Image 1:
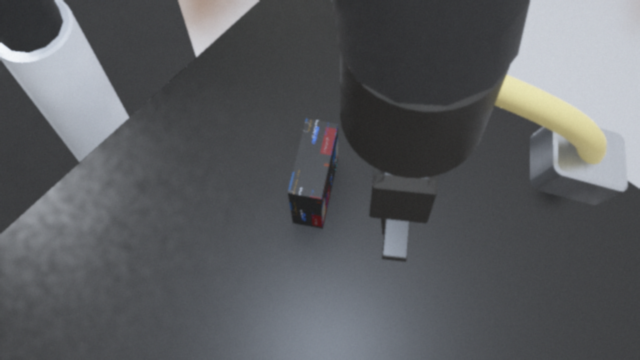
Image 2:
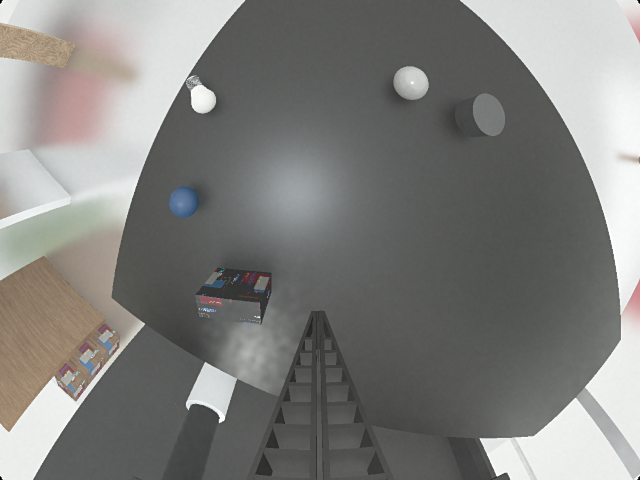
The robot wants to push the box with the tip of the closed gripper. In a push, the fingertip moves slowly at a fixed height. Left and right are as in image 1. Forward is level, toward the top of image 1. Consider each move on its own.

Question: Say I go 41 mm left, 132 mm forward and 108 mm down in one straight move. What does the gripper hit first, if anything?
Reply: The box

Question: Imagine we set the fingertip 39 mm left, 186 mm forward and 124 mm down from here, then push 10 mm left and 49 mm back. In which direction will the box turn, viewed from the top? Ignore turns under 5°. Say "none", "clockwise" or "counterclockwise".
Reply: none

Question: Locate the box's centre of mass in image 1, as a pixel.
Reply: [314, 175]

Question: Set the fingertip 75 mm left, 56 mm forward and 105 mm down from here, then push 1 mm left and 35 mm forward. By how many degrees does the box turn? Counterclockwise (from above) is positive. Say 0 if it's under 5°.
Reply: -14

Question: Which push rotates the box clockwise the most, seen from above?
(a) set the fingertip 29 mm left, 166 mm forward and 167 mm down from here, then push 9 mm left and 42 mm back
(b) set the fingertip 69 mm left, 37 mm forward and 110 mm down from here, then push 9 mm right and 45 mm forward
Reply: (a)
